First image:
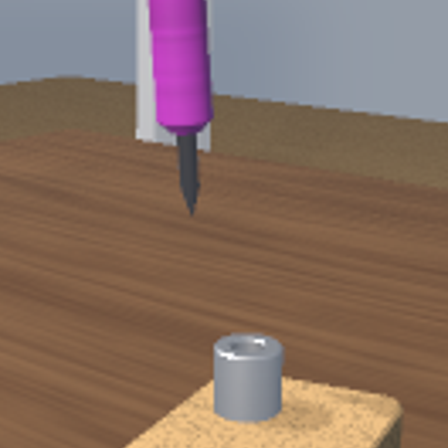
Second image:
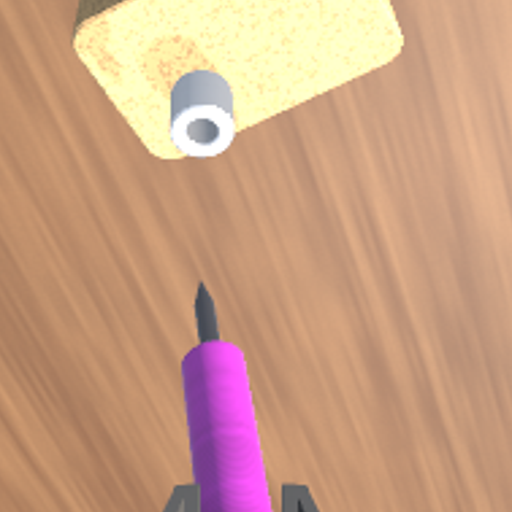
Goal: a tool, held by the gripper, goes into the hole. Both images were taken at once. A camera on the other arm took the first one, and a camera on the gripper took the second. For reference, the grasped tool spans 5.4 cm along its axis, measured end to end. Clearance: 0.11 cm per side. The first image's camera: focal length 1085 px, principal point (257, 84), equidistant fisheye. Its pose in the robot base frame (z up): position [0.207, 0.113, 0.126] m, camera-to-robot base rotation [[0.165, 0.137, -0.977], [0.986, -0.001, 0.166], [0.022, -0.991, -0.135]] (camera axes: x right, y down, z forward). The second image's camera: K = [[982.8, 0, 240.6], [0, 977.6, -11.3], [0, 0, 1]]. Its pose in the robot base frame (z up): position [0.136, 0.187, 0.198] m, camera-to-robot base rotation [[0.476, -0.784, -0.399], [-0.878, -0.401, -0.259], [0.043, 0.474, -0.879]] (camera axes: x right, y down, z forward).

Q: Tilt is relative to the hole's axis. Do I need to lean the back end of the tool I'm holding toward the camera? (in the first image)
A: No.

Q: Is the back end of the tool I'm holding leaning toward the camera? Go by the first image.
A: Yes.

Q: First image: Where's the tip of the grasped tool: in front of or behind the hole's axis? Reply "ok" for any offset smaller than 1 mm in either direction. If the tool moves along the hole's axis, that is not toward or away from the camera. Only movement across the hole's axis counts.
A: Behind

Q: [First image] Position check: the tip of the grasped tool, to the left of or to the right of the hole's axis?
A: Left

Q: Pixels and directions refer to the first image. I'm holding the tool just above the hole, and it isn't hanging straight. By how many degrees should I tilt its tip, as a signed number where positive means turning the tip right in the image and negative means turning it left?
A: -4°

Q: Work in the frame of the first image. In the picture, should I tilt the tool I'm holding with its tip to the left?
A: Yes
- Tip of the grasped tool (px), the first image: (192, 214)
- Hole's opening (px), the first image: (248, 345)
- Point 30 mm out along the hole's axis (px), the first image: (252, 163)
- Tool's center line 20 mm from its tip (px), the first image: (183, 99)
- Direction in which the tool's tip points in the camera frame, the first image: [0.05, 0.98, 0.20]
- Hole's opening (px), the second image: (202, 132)
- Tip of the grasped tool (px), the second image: (201, 282)
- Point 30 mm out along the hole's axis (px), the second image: (203, 257)
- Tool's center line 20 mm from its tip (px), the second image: (215, 382)
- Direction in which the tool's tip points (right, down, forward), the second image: [-0.14, -0.47, 0.87]
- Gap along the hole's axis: 18 mm
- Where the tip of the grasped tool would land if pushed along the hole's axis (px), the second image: (200, 209)
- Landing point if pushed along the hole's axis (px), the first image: (191, 314)
